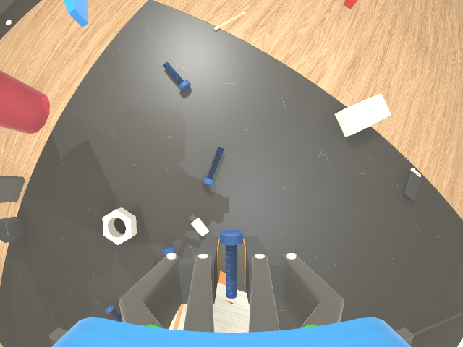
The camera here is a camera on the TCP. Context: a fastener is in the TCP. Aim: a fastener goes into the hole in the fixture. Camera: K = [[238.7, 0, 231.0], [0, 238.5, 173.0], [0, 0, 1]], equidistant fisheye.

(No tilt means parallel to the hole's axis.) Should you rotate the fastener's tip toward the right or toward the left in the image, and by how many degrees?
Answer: Toward the left, 23°

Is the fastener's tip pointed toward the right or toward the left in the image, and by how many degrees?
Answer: Toward the right, 23°

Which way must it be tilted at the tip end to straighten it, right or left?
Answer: left

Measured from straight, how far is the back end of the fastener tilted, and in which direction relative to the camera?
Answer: 9°, toward the camera

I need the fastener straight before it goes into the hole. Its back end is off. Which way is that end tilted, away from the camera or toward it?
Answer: Toward the camera.
